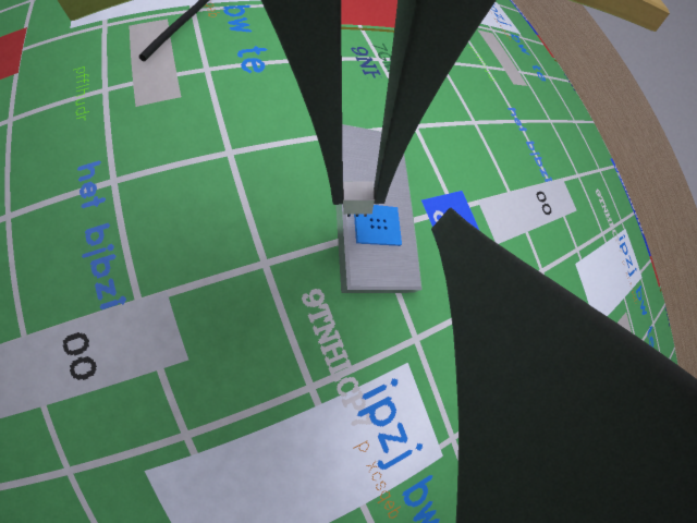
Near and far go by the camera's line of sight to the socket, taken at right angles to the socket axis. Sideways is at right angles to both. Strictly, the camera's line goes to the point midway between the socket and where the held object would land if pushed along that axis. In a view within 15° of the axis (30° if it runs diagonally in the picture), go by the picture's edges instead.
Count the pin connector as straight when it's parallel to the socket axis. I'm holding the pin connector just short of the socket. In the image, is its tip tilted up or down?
Down
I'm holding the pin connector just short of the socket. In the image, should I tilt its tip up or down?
Up
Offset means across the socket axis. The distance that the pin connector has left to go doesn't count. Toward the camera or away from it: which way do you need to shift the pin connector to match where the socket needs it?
Away
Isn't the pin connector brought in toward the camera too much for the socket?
Yes
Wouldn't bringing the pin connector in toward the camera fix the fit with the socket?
No
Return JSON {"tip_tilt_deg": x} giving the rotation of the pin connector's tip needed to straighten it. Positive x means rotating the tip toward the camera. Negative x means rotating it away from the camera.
{"tip_tilt_deg": 16}
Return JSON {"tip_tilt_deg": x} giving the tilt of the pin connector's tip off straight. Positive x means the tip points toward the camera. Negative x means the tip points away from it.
{"tip_tilt_deg": -16}
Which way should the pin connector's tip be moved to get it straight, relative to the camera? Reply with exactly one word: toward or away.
toward
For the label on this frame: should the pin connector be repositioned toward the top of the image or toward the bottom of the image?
Bottom
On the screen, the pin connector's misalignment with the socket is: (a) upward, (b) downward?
(a) upward
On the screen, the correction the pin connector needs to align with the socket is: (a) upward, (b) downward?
(b) downward
